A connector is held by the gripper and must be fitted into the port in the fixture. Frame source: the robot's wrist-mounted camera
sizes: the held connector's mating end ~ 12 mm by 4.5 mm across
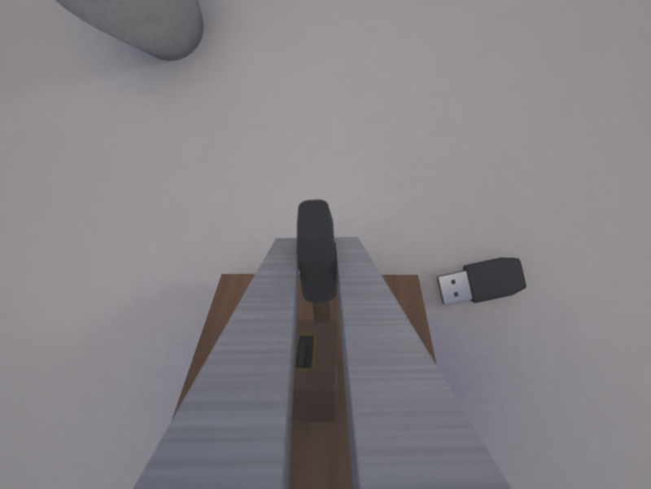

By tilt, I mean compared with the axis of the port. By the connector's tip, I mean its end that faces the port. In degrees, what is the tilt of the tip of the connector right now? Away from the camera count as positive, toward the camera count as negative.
+12°
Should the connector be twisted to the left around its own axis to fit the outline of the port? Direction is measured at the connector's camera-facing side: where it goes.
Yes
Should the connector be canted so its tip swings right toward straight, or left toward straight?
Left
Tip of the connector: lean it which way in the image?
Left
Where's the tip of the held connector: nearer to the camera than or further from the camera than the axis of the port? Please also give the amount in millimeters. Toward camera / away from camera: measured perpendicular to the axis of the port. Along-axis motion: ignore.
4 mm further
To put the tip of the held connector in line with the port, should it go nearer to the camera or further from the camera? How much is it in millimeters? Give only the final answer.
4 mm nearer
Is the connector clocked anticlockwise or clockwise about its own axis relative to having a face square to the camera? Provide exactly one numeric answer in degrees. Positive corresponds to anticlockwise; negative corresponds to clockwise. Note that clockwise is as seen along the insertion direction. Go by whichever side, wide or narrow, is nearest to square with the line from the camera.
-3
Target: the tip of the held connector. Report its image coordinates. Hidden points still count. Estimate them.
[322, 304]
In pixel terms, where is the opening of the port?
[304, 351]
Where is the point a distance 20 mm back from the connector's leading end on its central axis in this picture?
[317, 258]
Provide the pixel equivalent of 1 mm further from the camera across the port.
2.7
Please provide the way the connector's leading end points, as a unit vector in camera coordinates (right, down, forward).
[0.06, 0.68, 0.73]
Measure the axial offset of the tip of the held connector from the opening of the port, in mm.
14
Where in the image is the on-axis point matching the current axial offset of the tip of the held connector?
[302, 316]
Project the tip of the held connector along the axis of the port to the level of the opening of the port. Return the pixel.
[323, 338]
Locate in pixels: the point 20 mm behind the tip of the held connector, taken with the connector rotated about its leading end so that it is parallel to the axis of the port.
[320, 247]
